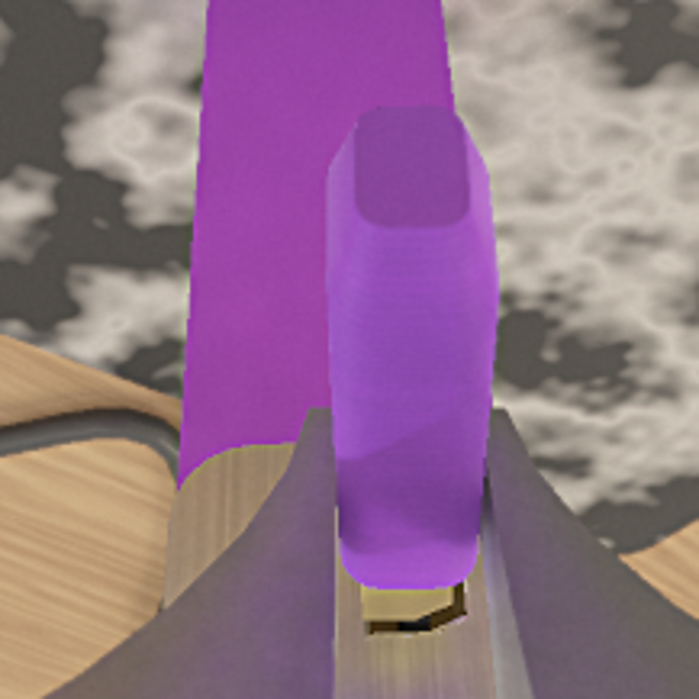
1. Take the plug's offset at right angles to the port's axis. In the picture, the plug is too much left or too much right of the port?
Too much left
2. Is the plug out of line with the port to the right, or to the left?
left
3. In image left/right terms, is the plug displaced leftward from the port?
Yes
